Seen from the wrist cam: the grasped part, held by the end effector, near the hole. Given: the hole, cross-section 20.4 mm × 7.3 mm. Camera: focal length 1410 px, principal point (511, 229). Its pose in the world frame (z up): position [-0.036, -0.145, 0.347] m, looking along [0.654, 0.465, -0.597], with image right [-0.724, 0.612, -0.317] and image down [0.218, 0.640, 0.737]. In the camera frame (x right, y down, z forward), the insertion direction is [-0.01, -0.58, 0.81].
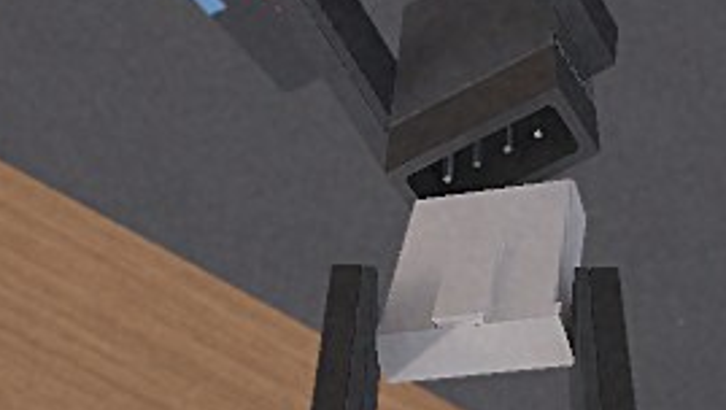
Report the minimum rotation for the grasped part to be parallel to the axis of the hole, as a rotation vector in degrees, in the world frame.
[-1, -9, 0]
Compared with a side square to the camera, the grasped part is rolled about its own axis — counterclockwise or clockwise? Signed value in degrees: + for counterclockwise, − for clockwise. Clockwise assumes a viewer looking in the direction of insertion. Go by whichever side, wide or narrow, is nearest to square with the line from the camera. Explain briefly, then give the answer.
Across its leading end, its midline runs from (422, 220) to (580, 199)
Square to the camera, that would run from (419, 192) to (581, 227)
So it's rolled about 25° counterclockwise
So: 25
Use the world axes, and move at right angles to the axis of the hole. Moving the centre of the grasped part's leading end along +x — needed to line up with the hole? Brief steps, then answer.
Move right ≈ -1.0 mm, along [-0.72, 0.62, -0.32]
Move to the far side ≈ -4.8 mm, along [0.56, 0.79, 0.25]
x: -1.0 × -0.72 + -4.8 × 0.56 = -2.0 mm
So: No
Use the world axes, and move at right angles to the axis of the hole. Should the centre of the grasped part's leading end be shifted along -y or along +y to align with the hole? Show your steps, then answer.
Move right ≈ -1.0 mm, along [-0.72, 0.62, -0.32]
Move to the far side ≈ -4.8 mm, along [0.56, 0.79, 0.25]
y: -1.0 × 0.62 + -4.8 × 0.79 = -4.4 mm
So: -y
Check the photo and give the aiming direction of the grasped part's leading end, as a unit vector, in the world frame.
[0.26, 0.02, -0.96]
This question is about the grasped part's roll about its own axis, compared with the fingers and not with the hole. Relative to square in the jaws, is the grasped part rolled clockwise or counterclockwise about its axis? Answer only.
Counterclockwise
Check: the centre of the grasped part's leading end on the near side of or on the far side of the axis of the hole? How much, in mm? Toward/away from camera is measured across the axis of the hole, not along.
4.8 mm to the far side
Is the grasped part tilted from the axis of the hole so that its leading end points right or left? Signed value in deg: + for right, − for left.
8
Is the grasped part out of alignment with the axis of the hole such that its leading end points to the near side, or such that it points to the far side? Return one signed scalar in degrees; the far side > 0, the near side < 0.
-5
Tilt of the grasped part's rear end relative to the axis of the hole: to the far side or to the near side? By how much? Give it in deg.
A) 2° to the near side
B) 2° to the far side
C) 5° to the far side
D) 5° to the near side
C
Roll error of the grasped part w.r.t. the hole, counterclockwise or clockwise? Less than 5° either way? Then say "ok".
Clockwise
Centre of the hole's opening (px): (492, 163)
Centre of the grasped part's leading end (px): (500, 209)
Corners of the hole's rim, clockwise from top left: (403, 178), (551, 102), (582, 149), (435, 221)
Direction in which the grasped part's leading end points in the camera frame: [0.13, -0.64, 0.76]
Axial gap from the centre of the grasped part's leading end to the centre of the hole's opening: 2.8 mm
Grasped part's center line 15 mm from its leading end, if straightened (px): (500, 287)
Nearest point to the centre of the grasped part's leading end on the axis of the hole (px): (492, 176)
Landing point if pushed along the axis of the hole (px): (500, 196)
